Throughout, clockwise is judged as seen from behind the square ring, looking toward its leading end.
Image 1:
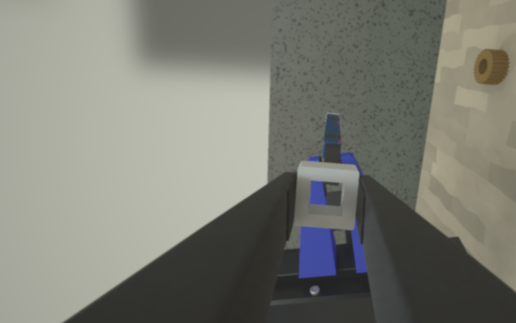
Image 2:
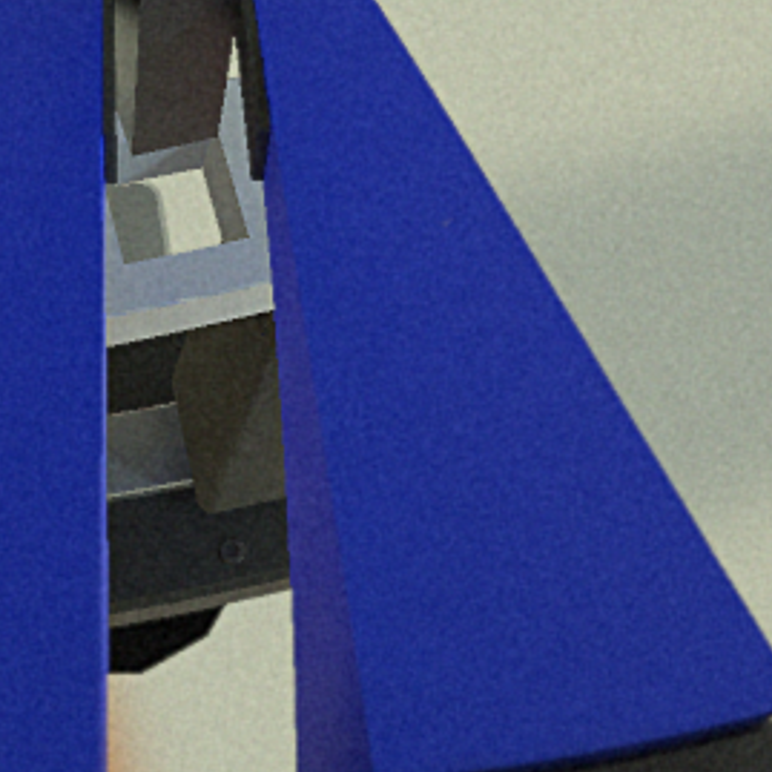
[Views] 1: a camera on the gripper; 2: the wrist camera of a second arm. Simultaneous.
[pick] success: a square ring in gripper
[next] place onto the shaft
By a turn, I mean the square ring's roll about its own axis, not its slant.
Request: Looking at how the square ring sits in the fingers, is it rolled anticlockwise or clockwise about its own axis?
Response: Clockwise
